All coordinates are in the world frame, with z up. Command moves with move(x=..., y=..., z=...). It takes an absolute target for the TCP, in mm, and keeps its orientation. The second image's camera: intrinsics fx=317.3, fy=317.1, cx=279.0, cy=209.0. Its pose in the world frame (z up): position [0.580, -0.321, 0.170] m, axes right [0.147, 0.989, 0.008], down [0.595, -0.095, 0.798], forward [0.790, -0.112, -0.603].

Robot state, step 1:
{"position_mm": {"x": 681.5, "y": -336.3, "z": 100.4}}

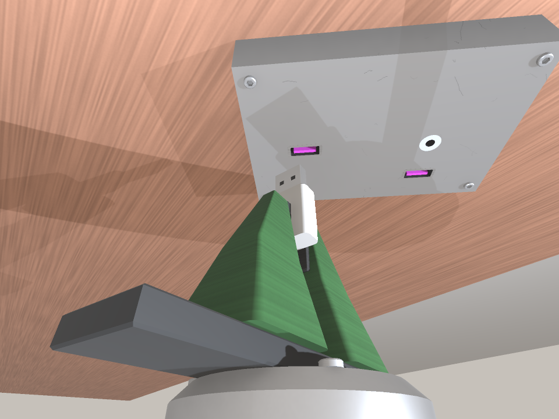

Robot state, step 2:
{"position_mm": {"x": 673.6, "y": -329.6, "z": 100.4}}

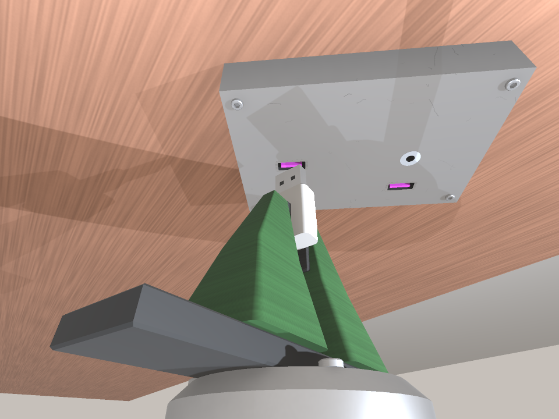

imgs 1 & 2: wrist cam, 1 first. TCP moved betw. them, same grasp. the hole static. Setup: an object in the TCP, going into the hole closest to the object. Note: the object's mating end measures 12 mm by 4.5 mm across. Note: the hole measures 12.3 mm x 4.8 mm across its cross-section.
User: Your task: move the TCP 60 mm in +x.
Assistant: move(x=733.6, y=-329.6, z=100.4)
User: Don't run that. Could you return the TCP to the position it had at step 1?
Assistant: move(x=681.5, y=-336.3, z=100.4)
